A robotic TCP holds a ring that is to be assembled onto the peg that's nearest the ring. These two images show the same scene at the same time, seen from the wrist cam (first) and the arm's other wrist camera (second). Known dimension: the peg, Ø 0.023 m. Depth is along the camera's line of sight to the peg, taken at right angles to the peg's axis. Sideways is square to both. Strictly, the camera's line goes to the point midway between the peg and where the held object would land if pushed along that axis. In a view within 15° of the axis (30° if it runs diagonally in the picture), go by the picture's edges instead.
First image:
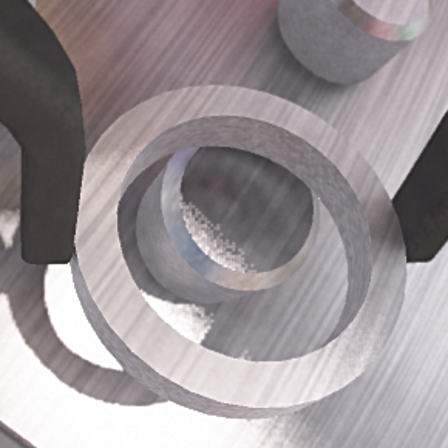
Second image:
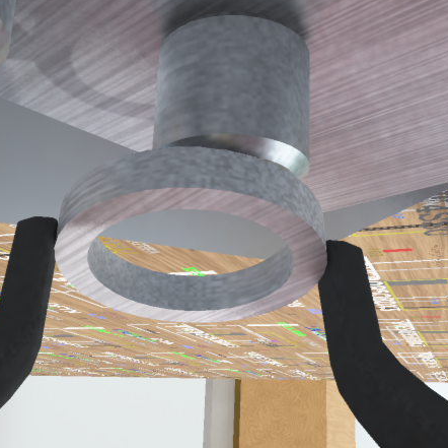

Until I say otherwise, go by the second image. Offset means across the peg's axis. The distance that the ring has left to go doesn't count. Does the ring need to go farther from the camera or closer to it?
Closer to the camera, by 7.2 mm.

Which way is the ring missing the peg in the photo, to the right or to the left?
It's missing it to the left.

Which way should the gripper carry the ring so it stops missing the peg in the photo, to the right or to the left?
It should carry it to the right.

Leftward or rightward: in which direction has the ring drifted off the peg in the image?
Leftward

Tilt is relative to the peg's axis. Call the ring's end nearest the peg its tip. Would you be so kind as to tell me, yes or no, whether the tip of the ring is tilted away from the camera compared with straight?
Yes

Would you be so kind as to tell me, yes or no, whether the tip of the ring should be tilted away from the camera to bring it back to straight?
No

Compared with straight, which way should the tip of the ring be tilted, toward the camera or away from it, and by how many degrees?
Toward the camera, 15°
